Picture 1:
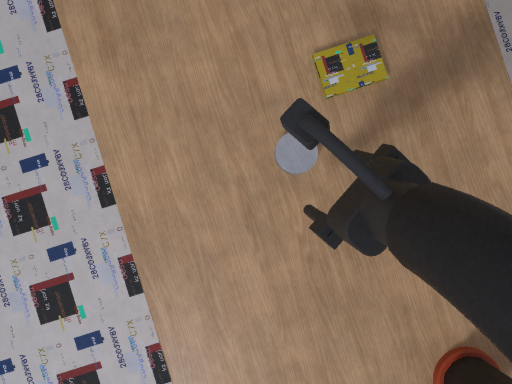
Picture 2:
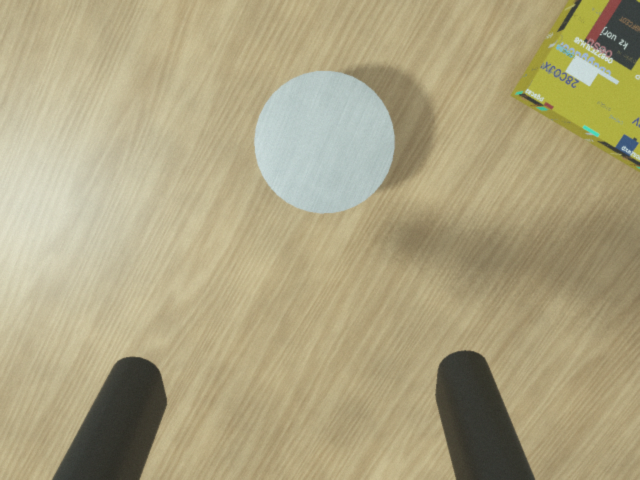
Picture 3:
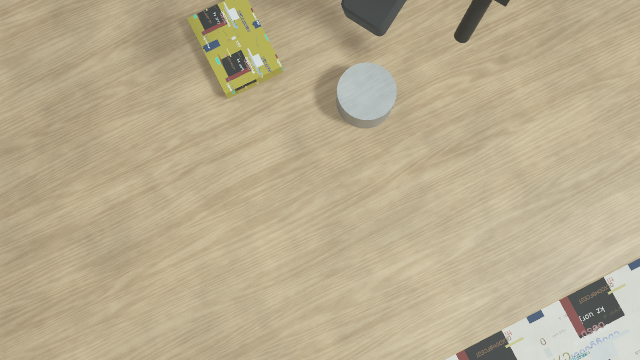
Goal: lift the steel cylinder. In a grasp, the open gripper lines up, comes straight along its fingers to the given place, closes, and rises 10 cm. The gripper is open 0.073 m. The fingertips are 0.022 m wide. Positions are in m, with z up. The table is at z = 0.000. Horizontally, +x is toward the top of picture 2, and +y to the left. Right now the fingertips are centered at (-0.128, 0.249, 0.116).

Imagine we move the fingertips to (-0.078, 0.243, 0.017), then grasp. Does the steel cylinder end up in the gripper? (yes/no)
yes

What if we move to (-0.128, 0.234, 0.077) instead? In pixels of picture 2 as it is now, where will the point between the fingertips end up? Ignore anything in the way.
(349, 326)

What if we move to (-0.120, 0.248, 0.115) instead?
(300, 354)

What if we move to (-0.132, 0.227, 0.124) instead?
(380, 414)

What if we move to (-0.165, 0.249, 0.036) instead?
(311, 370)
